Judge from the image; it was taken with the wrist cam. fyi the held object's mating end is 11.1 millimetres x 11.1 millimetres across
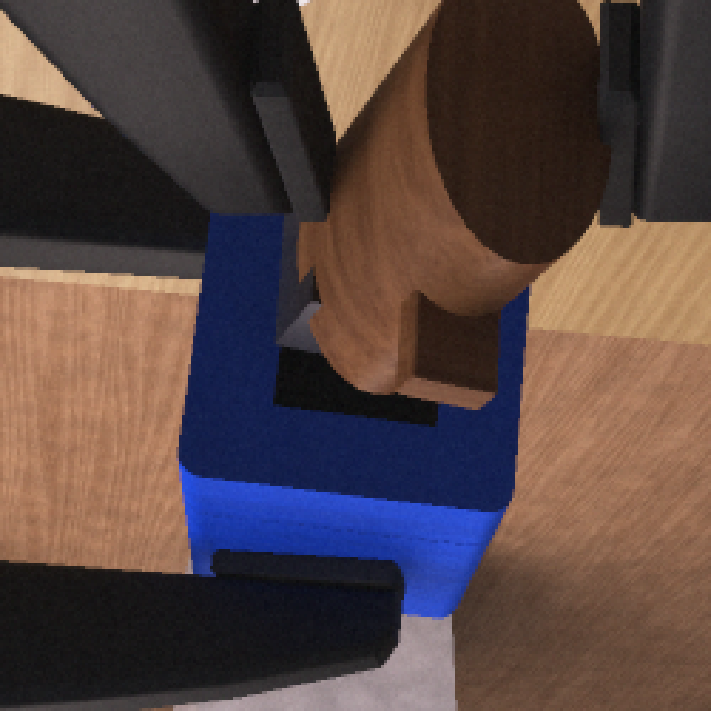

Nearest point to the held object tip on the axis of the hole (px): (368, 311)
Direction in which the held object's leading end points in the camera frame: [-0.49, 0.22, 0.84]
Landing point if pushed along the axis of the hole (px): (337, 333)
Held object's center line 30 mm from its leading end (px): (513, 114)
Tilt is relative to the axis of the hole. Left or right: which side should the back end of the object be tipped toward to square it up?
Left
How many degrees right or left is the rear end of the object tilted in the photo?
16° right.
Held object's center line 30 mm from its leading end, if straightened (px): (370, 83)
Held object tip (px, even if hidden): (341, 303)
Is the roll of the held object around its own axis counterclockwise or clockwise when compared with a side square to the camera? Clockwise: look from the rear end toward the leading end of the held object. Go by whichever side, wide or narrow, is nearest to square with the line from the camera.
Counterclockwise
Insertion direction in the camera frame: [-0.23, 0.25, 0.94]
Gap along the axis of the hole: 0.56 cm
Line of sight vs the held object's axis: 29 deg
